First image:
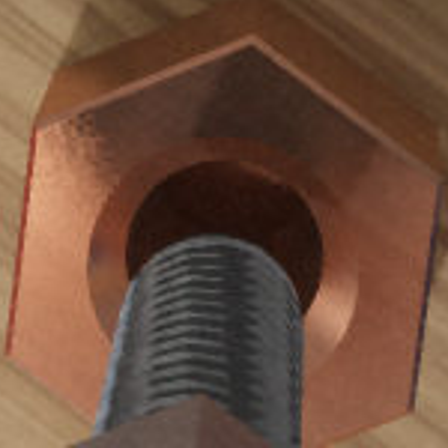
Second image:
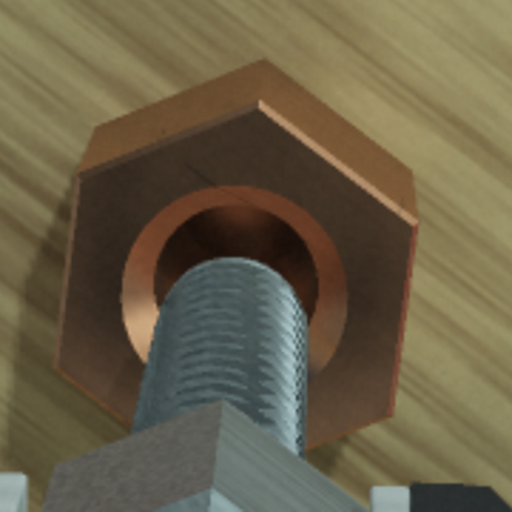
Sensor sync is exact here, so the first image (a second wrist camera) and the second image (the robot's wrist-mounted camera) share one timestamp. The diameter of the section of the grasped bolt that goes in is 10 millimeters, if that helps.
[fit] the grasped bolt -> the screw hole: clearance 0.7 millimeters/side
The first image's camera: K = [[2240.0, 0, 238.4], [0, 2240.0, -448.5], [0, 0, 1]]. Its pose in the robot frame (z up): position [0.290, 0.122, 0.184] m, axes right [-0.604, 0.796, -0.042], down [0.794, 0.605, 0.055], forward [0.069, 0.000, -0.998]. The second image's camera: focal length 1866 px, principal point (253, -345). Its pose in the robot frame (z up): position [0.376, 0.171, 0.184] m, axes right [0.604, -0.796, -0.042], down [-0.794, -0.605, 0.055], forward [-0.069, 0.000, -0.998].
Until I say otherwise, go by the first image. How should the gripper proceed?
It's lined up and straight, so slide it straight in.
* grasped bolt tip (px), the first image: (213, 320)
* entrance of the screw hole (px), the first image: (222, 270)
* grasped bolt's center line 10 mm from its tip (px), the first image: (202, 400)
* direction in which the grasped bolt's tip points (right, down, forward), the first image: [0.04, -0.06, 1.00]
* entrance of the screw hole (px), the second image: (234, 297)
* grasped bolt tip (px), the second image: (232, 328)
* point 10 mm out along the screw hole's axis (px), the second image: (226, 361)
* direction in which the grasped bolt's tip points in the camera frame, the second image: [0.04, -0.06, 1.00]
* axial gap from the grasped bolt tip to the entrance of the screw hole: 6 mm
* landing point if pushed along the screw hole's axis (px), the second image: (237, 291)
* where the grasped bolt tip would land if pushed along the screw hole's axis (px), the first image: (218, 277)

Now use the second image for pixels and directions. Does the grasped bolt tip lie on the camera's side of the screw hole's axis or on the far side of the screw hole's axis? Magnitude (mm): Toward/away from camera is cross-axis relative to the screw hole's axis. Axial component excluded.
0 mm

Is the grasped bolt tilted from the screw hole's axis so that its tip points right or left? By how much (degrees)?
0°
